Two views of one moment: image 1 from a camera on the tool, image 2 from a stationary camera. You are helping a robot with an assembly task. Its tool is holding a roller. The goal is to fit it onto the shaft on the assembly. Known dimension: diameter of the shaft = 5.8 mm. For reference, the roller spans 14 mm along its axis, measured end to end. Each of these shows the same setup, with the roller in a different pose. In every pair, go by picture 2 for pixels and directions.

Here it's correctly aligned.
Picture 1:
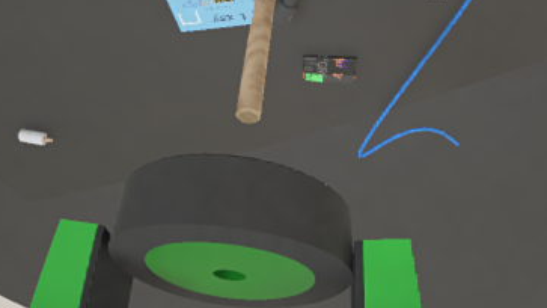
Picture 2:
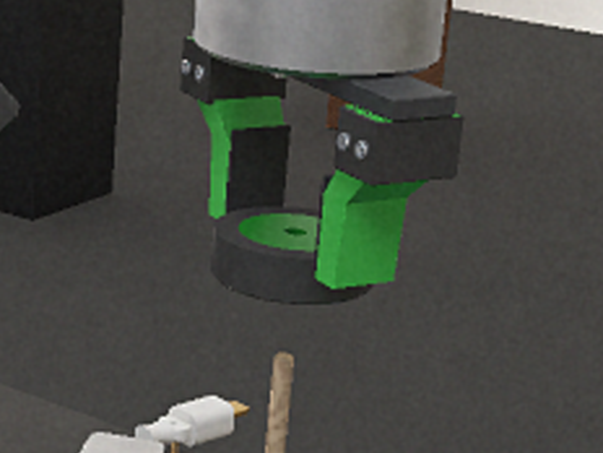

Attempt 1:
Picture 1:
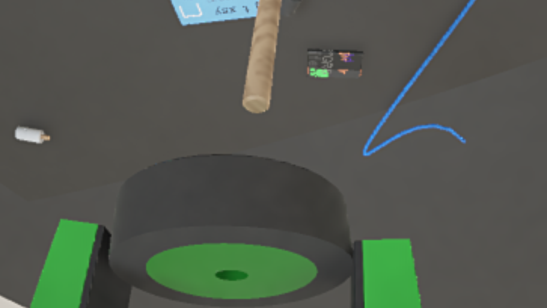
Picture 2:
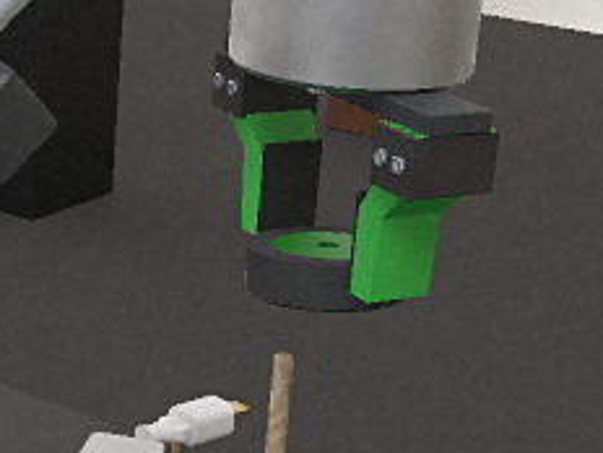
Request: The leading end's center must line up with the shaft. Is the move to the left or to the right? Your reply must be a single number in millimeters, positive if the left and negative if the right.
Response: 10.2

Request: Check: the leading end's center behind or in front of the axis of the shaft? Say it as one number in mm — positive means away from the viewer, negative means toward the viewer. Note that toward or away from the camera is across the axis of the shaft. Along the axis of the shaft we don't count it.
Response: 1.9

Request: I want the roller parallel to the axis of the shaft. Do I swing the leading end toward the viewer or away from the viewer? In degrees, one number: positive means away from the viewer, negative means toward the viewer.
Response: 5
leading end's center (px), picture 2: (326, 291)

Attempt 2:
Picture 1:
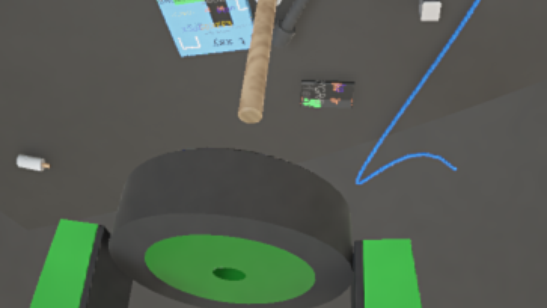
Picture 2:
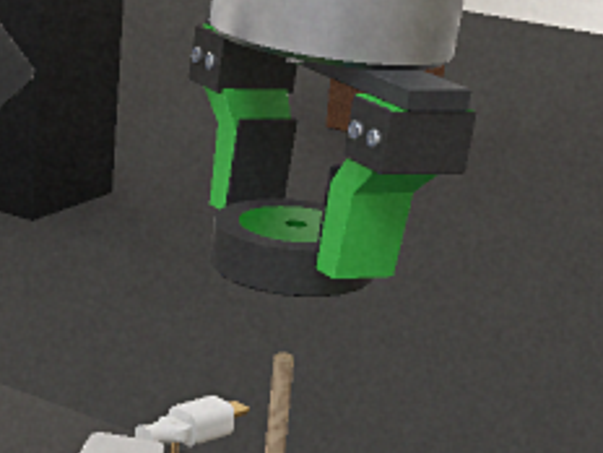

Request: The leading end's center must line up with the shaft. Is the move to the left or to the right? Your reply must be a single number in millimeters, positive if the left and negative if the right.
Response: -0.1

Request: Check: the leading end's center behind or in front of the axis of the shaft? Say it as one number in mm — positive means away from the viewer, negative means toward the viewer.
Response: -0.3

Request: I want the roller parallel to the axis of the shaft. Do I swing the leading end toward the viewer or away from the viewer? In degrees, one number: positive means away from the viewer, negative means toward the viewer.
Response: 0
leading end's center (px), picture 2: (291, 269)
